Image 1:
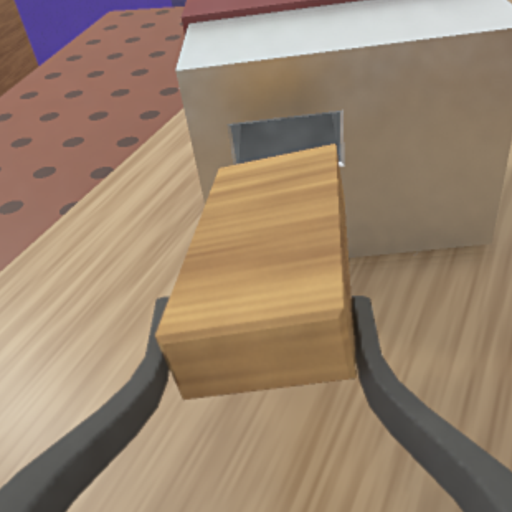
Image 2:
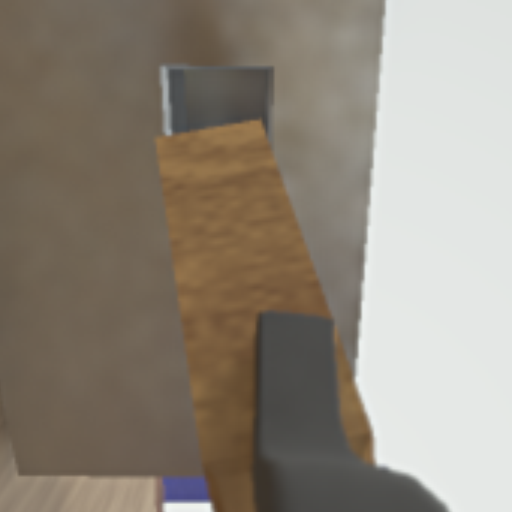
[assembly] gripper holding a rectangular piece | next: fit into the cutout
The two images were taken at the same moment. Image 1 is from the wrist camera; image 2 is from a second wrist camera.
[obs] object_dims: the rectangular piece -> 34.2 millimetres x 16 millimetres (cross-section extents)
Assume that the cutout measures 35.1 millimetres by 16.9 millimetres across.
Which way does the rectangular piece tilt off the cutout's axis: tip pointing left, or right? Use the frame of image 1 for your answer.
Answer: right
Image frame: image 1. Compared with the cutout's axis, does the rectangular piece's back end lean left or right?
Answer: left
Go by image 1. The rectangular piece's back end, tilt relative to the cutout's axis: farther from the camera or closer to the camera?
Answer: closer
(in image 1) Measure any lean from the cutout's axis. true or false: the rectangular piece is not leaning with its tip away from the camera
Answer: false
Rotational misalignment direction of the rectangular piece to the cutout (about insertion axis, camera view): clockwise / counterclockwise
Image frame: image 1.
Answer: counterclockwise
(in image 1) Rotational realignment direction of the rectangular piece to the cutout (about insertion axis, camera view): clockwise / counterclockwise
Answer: clockwise
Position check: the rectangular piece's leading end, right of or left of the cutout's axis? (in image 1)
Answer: left
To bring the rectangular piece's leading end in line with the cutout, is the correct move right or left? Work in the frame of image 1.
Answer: right
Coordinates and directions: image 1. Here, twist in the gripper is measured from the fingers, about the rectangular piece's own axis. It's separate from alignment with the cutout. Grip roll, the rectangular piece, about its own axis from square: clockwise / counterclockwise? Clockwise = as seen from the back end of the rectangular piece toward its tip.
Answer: counterclockwise
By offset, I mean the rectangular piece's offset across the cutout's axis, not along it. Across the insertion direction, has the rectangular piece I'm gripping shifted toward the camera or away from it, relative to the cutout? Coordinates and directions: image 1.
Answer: It has shifted toward the camera.
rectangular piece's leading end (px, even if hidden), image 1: (282, 181)
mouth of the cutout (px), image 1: (287, 145)
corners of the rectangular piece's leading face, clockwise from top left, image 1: (224, 169), (332, 147), (339, 192), (236, 212)
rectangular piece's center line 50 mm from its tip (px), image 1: (270, 266)
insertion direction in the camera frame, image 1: [0.00, -0.71, 0.71]
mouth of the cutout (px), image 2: (220, 171)
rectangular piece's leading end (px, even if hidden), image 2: (224, 231)
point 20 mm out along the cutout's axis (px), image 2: (216, 226)
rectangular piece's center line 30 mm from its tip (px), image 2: (245, 324)
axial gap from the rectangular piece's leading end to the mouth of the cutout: 25.5 mm
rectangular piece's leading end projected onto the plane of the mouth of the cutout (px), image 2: (228, 160)
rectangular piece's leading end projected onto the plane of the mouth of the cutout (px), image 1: (280, 141)
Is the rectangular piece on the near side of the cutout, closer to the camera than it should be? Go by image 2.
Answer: Yes
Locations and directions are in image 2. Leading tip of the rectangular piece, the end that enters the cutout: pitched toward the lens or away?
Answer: Away
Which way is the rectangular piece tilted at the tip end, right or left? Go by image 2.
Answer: Left
